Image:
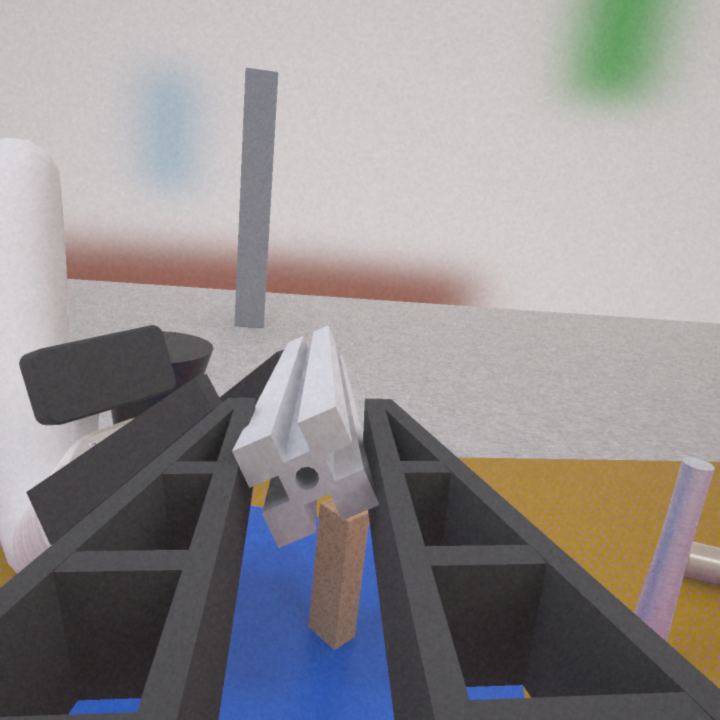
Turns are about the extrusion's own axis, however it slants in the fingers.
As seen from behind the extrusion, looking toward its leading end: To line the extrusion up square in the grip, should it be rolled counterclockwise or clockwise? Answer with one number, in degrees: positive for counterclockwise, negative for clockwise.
-24
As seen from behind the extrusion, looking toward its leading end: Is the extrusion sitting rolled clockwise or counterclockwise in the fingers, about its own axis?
counterclockwise
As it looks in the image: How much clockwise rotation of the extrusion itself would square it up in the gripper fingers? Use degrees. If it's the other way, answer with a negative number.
24
